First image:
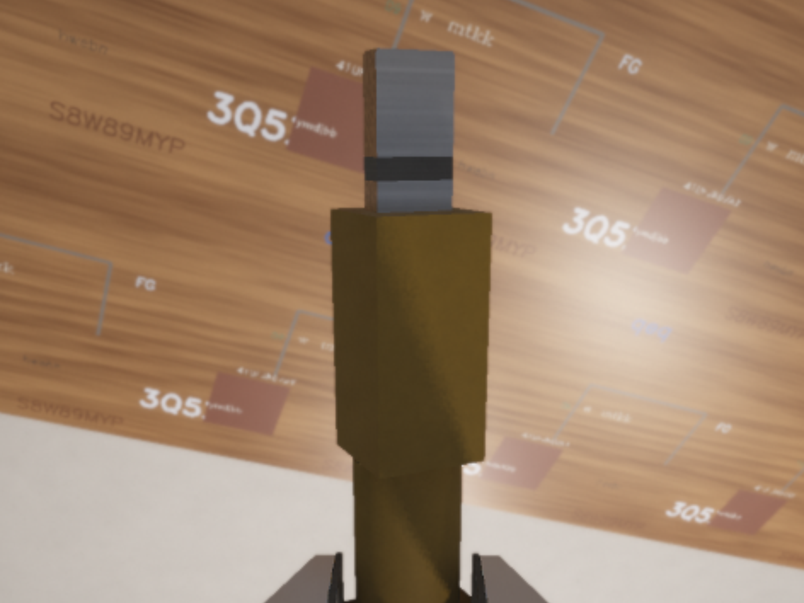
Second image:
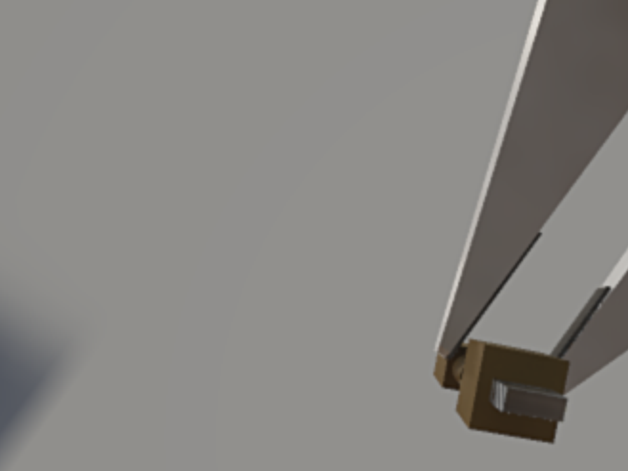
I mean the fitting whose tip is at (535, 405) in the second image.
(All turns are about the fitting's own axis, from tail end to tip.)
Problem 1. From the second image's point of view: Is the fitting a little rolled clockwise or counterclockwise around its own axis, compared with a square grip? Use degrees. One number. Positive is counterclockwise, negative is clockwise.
+25
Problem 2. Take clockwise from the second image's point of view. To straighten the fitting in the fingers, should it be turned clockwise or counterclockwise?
Clockwise
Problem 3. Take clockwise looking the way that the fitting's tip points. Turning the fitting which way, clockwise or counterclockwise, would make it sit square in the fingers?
Counterclockwise
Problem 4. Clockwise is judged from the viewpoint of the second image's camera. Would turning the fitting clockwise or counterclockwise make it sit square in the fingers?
Clockwise
